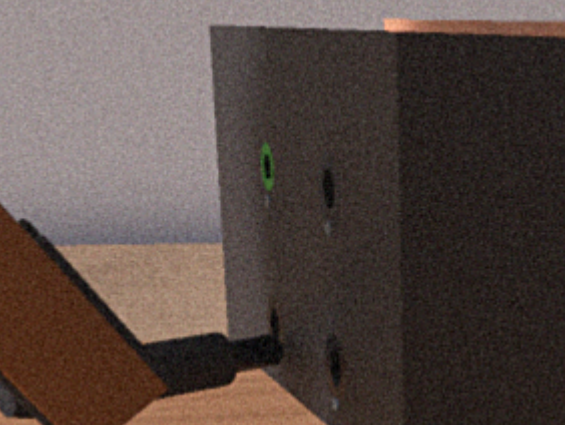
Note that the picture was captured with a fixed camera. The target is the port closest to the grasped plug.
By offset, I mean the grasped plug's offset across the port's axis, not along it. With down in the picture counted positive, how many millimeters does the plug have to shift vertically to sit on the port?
-4 mm
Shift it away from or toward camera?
Away
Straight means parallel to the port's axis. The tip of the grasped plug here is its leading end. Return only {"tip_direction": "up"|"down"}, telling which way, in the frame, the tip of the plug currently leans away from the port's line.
{"tip_direction": "up"}
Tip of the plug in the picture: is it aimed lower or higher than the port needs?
higher
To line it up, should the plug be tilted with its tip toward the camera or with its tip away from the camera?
Tilt it 21° with its tip toward the camera.
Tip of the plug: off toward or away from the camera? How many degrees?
Away, 21°
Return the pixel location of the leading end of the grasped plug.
(276, 349)
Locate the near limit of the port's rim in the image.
(279, 324)
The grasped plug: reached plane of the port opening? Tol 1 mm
Yes
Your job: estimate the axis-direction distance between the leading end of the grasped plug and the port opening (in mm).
1
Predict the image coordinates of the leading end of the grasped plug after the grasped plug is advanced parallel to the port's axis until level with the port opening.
(281, 348)
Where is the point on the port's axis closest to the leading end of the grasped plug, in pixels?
(270, 325)
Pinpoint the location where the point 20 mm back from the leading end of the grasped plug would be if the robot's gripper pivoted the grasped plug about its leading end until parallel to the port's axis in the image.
(154, 359)
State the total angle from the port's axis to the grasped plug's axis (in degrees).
21
